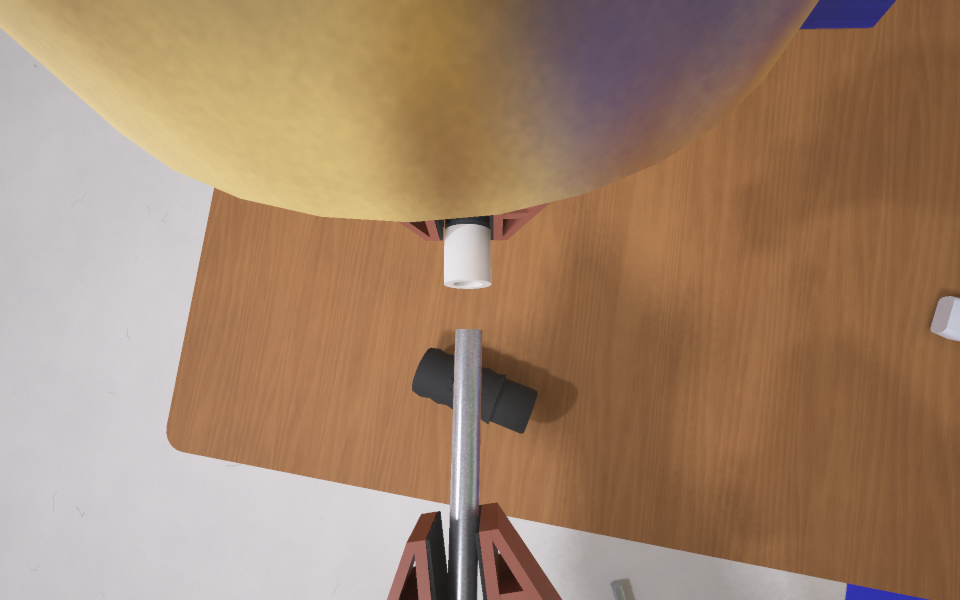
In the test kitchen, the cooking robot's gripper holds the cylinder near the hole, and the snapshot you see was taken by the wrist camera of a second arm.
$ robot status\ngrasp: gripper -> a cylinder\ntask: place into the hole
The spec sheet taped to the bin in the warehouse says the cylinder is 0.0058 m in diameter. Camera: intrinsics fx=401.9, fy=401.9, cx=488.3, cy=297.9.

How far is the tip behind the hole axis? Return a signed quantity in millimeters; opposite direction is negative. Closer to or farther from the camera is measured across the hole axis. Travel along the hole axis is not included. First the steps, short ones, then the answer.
Tip at (468,330), hole at (467,284)
Gap along the axis ≈ 12.8 mm
Pushed straight in, it lands at (468,272)
Its miss has a component of 11.8 px toward the viewer
Scale that way ≈ 0.91 px/mm
Offset = 11.8 / 0.91 = 13.0 mm
=> -13.0

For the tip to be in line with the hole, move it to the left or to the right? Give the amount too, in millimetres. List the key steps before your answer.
Tip at (468,330), hole at (467,284)
Gap along the axis ≈ 12.8 mm
Pushed straight in, it lands at (468,272)
Its miss has a component of 1.3 px to the right
Scale that way ≈ 4.22 px/mm
Offset = 1.3 / 4.22 = 0.3 mm
=> 0.3 mm left

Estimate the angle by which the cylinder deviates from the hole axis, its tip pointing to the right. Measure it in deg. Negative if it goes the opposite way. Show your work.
Tip at (468,330)
50 mm back along its center line: (462,587)
If it were straight, that would be at (468,586)
The difference has a component of 6.3 px to the left
At about 5.15 px/mm, that's 6.3 / 5.15 = 1.2 mm
Its back end leans asin(1.2 / 50) = 1° that way, so its tip points to the right
=> 1
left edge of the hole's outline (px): (453,284)
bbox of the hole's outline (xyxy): [453, 281, 481, 287]
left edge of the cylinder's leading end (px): (455,329)
